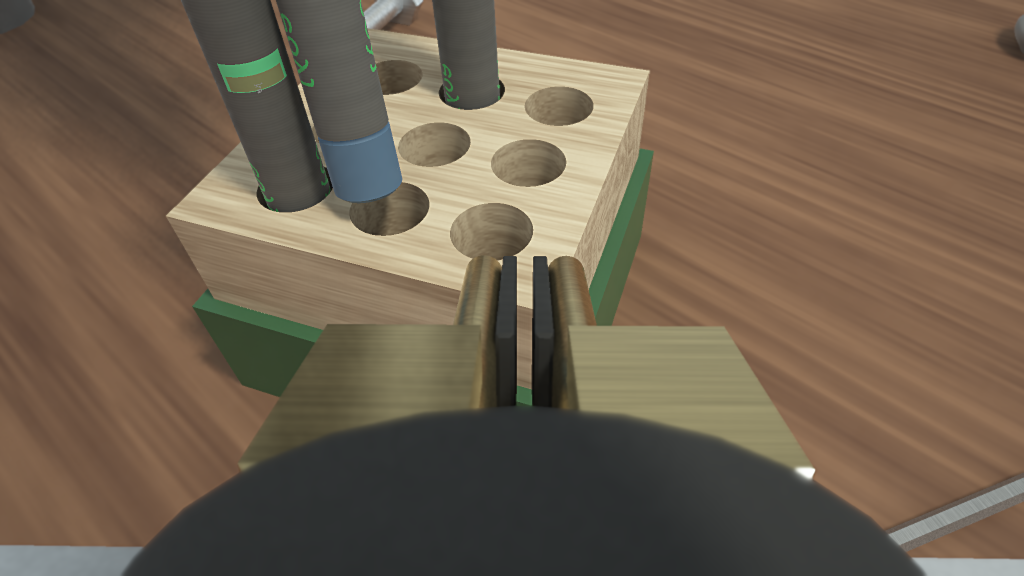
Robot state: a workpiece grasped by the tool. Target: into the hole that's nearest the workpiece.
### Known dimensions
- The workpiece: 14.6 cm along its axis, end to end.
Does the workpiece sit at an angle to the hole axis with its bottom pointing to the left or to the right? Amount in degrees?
1° right

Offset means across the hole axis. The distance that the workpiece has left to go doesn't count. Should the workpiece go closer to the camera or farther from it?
Closer

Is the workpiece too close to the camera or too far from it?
Too far

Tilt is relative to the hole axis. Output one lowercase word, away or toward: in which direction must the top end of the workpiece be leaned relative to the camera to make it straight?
toward

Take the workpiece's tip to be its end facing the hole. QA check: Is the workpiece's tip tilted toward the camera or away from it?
The tip is tilted 13° toward the camera.
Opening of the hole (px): (389, 207)
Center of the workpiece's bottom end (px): (369, 188)
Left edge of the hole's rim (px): (349, 216)
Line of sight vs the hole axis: 49°
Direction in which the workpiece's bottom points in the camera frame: [0.11, 0.80, 0.59]
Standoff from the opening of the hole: 5.2 mm
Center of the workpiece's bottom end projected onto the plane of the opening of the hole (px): (374, 206)
